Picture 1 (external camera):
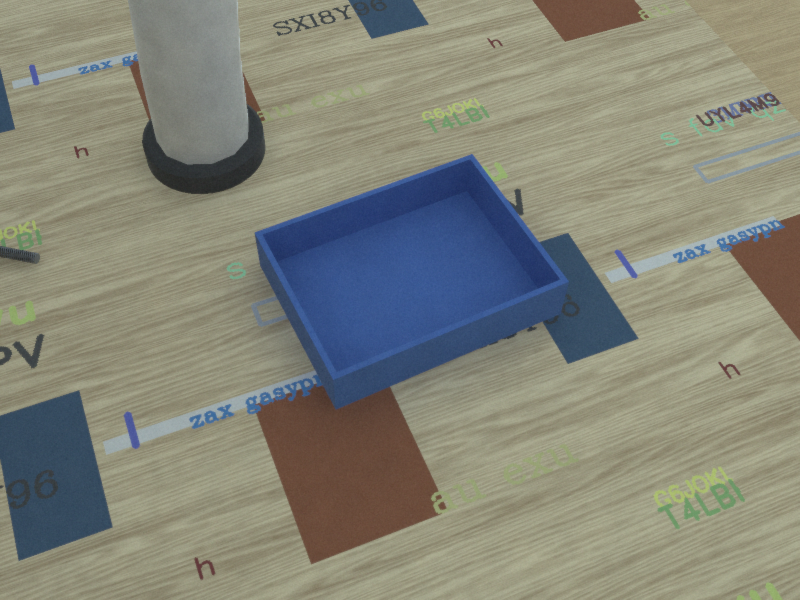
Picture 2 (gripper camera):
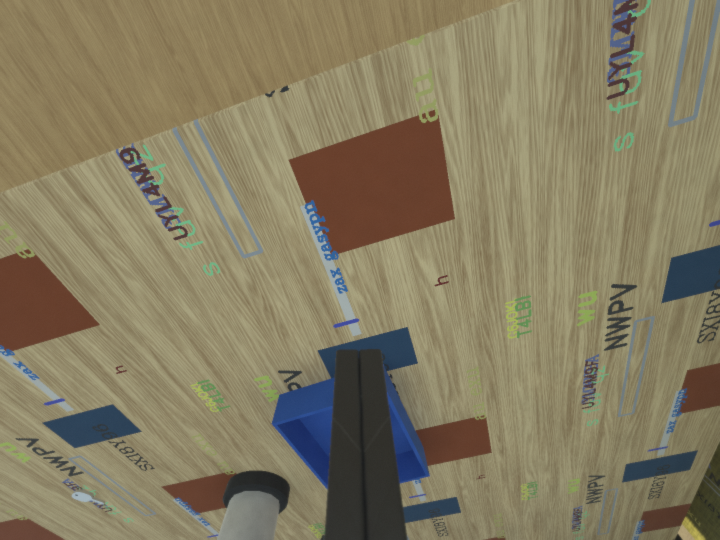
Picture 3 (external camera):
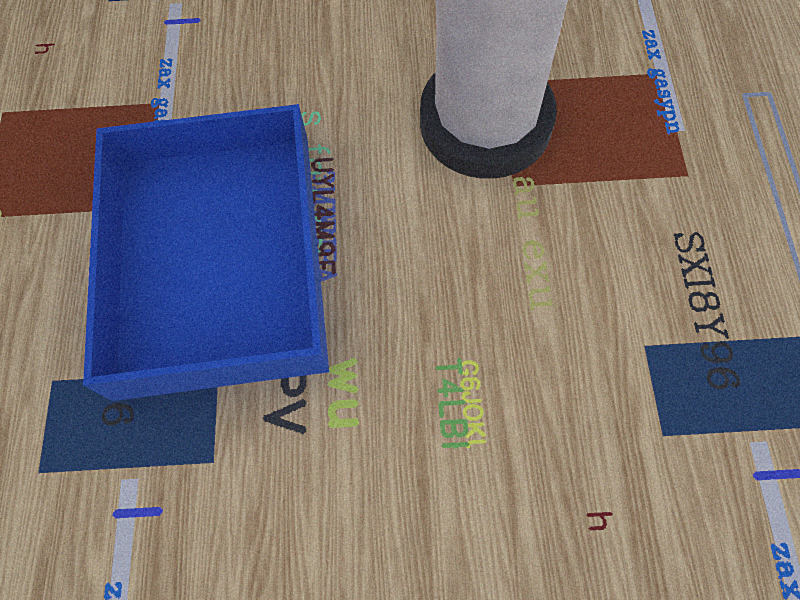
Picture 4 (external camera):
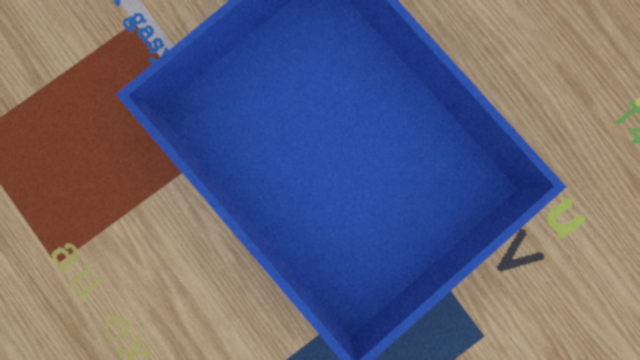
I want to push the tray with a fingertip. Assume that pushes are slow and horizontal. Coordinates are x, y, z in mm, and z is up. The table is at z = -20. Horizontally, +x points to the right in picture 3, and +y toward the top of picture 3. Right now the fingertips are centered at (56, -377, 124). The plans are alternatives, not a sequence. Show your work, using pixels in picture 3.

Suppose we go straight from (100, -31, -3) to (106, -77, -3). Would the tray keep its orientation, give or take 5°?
Center of mass: (212, 251)
Path: (205, 104) to (206, 163)
Looking along the push, its line passes 1 mm right of the center of mass.
That leaves almost no lever to turn it.
Answer: Yes

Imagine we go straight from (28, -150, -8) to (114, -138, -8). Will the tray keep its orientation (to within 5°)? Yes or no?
Center of mass: (212, 251)
Path: (68, 268) to (210, 250)
The line of the push goes through the center of mass.
That leaves almost no lever to turn it.
Answer: Yes
